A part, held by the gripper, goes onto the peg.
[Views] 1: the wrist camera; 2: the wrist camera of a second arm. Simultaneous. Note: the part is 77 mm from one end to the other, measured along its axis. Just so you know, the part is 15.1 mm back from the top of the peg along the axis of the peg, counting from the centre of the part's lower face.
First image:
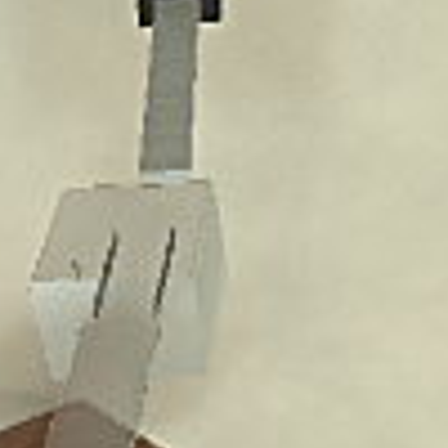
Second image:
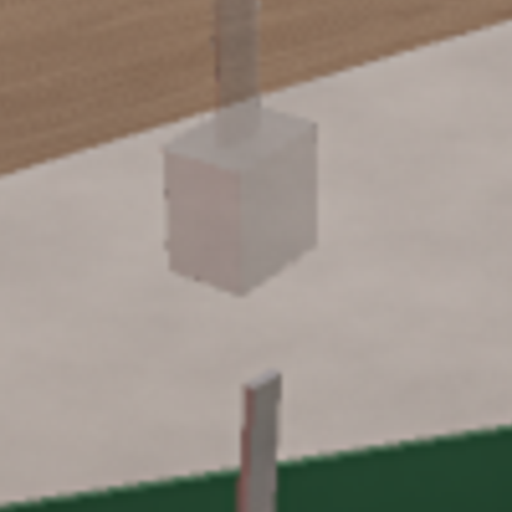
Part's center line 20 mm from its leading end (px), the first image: [112, 357]
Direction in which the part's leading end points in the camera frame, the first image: [0.12, -0.68, 0.73]
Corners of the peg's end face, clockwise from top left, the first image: [138, 173], [189, 169], [190, 182], [140, 185]
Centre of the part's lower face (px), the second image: [243, 258]
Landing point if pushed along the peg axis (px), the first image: [152, 154]
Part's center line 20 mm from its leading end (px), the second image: [238, 102]
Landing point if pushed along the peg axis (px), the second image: [239, 373]
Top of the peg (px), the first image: [164, 177]
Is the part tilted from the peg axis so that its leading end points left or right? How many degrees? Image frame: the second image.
3.2 degrees right
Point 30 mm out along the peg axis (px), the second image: [272, 143]
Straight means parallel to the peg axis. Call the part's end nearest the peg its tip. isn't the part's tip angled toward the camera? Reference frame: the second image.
no
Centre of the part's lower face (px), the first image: [146, 232]
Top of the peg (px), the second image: [262, 378]
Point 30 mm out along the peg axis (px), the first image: [151, 346]
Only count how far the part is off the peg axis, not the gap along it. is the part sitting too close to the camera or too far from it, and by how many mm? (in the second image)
too far from the camera, 1.0 mm
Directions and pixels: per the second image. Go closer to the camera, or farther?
Closer.
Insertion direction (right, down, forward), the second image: [0.05, 0.87, 0.50]
